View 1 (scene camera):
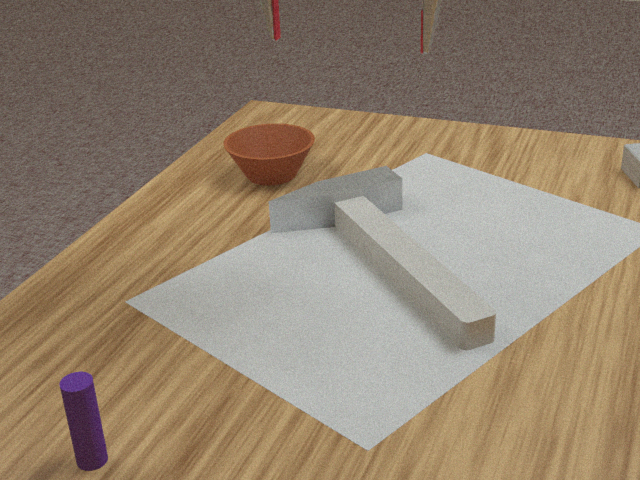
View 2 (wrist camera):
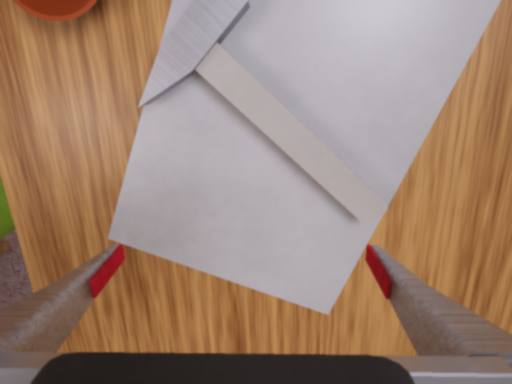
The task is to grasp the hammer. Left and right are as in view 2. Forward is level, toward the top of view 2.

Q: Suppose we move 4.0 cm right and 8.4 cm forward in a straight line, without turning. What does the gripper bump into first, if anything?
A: Nothing
